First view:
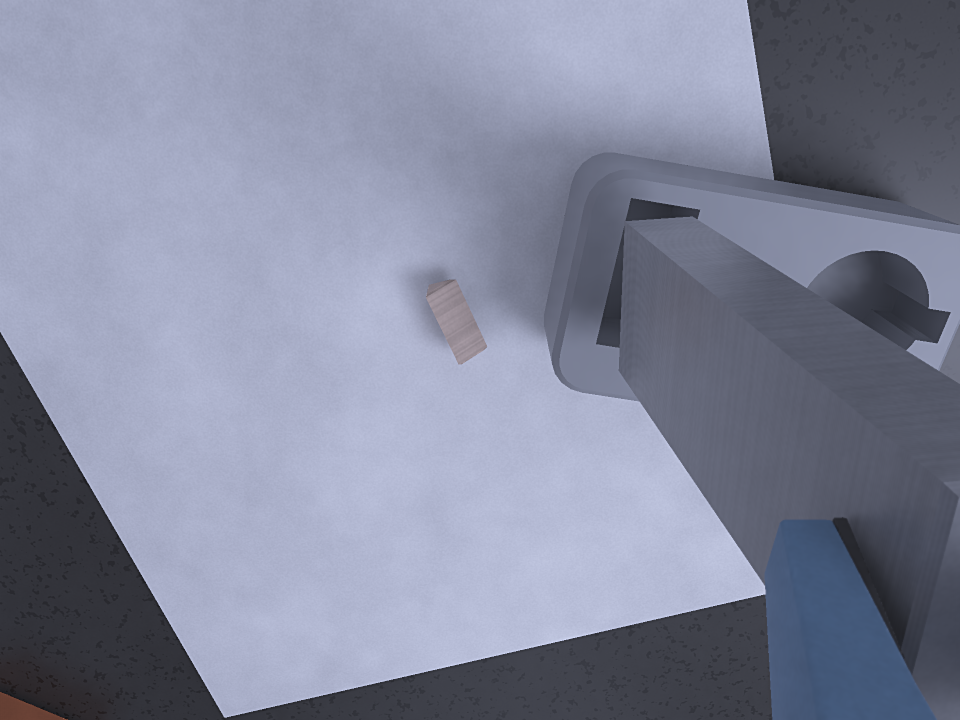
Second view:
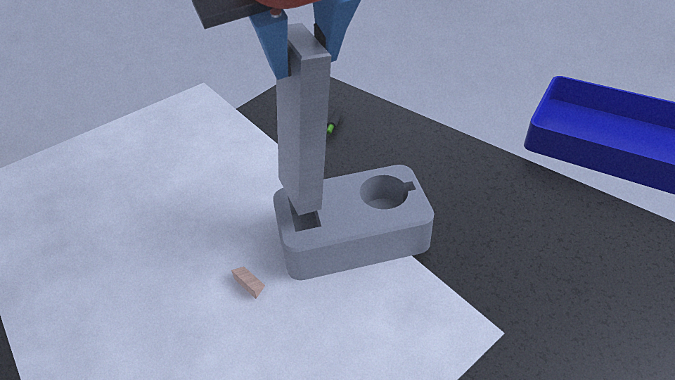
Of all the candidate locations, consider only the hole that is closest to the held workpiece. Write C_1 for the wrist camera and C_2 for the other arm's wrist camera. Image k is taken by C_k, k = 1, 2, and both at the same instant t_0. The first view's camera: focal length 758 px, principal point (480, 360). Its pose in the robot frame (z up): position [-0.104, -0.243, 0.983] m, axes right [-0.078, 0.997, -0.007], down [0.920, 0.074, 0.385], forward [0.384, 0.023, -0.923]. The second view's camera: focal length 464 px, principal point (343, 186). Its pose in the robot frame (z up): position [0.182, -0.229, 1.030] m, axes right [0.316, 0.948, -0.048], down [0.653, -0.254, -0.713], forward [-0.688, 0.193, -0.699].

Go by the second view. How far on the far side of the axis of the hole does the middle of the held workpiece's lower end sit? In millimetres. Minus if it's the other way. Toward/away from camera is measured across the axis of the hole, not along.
-0.1
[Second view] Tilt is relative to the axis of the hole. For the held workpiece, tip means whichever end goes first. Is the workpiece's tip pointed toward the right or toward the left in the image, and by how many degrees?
Toward the left, 7°
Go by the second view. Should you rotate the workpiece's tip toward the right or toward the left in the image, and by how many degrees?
Toward the right, 7°
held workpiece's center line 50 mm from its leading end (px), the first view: (736, 380)
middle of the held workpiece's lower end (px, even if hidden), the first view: (652, 295)
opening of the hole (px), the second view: (303, 208)
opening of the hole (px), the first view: (646, 279)
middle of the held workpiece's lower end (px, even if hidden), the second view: (299, 194)
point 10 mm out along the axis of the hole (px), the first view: (653, 290)
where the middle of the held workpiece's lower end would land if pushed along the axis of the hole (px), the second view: (301, 208)
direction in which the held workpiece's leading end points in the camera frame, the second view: [-0.08, 0.73, 0.68]
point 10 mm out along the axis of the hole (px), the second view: (301, 198)
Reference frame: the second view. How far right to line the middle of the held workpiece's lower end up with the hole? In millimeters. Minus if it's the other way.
1.2
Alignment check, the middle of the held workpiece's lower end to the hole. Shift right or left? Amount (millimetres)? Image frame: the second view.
right, 1.2 mm
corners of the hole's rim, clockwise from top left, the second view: (286, 191), (310, 186), (321, 226), (295, 231)
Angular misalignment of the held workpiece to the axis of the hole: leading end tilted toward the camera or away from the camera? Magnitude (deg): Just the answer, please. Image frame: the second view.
0°
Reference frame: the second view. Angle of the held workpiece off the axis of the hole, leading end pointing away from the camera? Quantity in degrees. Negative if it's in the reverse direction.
0
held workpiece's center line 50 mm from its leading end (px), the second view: (300, 137)
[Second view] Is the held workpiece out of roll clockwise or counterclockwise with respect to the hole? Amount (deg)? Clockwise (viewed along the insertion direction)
counterclockwise, 12°
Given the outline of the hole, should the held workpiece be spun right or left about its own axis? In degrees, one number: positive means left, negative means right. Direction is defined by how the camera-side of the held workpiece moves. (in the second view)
12
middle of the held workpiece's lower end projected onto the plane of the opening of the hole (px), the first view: (641, 278)
